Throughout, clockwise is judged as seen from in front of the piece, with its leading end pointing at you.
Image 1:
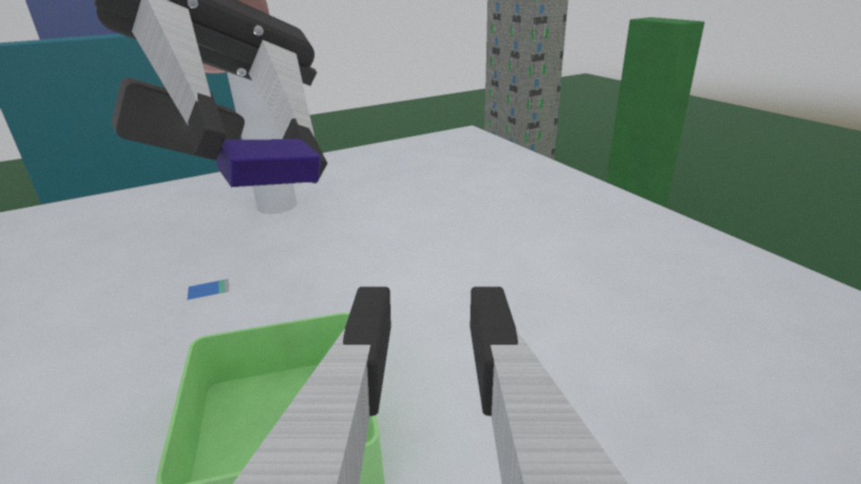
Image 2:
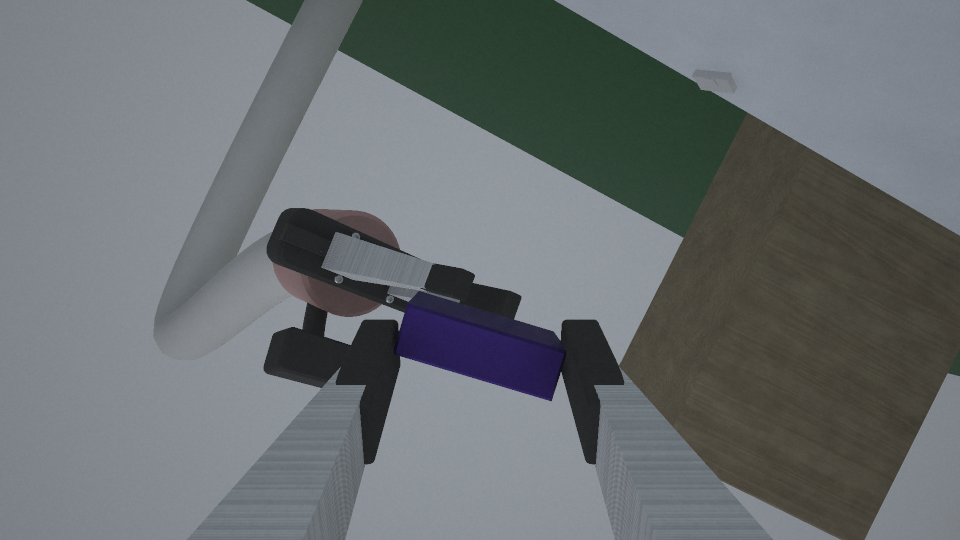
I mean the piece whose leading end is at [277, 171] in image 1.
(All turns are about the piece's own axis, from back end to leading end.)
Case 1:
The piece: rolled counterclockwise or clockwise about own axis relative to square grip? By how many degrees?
16.9 deg counterclockwise
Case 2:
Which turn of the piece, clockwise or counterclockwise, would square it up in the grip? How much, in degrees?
16.9 deg clockwise
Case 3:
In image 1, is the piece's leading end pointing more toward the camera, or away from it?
toward
